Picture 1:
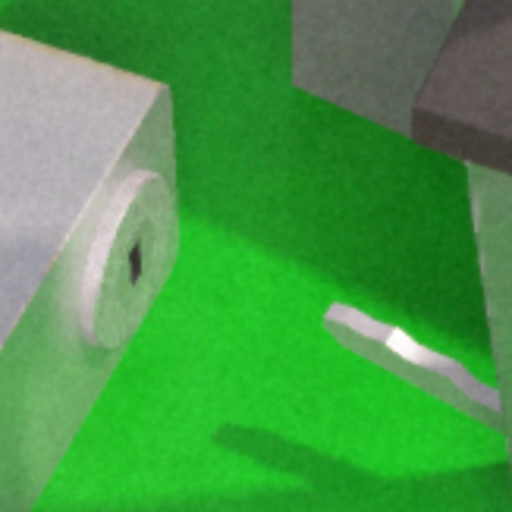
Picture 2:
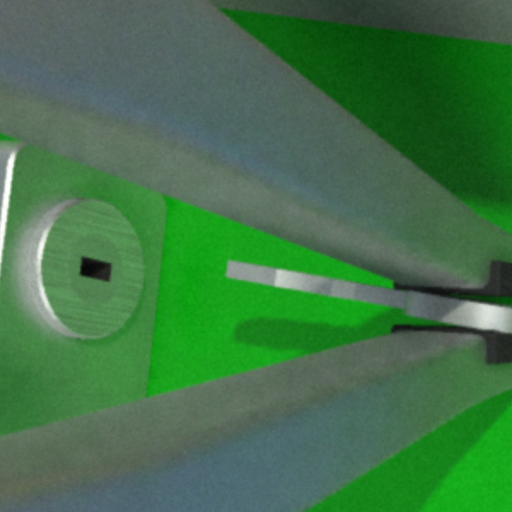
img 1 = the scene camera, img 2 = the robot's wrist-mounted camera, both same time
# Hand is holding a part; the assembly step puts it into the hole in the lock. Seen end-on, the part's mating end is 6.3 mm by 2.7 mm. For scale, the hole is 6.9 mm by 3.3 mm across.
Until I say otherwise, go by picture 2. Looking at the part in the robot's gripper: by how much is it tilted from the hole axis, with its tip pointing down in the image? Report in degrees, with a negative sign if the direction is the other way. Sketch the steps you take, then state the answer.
Tip at (230, 268)
30 mm back along its center line: (407, 300)
If it were straight, that would be at (399, 276)
The difference has a component of 23.8 px down in the image
At about 6.33 px/mm, that's 23.8 / 6.33 = 3.8 mm
Its rear end leans asin(3.8 / 30) = 7° that way, so its tip points up in the image
So: -7
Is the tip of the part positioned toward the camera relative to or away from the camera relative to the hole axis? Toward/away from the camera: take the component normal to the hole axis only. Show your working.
Picture 2: tip at (230, 268), hole at (95, 269)
Picture 1: tip at (328, 313), hole at (135, 263)
Let g be the gap along the axis, d the offset away from picture 2's camera, and s the offset downward in picture 2
s ≈ -1.1 mm
In picture 2 it looks 19.1 mm out along the axis: 0.75 g + 0.67 d = 19.1
In picture 1 it looks 25.7 mm out along the axis: 0.95 g + 0.27 d - 0.16 s = 25.7
Solving: g = 27.5 mm, d = -2.3 mm
So: toward
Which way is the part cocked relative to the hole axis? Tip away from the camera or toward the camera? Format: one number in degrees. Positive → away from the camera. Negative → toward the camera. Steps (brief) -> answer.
If it were straight, the part would be seen about 54° from end-on
It's seen about 62° from end-on
Its rear end leans 62 - 54 = 8° away from the camera, so its tip points toward the camera
So: -8
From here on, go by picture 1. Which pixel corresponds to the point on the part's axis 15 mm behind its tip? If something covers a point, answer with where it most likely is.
(427, 368)
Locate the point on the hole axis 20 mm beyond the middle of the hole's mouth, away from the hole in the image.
(274, 310)
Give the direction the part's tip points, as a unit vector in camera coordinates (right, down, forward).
[-0.87, -0.49, 0.06]
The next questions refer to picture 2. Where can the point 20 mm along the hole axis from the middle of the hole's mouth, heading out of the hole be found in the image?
(198, 274)
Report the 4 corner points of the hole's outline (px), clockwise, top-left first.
(81, 256), (111, 263), (109, 282), (79, 275)
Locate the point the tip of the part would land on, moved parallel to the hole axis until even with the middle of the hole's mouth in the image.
(87, 262)
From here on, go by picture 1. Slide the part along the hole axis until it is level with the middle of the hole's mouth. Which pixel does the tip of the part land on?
(137, 248)
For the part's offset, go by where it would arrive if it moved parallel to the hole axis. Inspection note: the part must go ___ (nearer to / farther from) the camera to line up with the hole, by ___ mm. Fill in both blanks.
Farther from, 1.1 mm
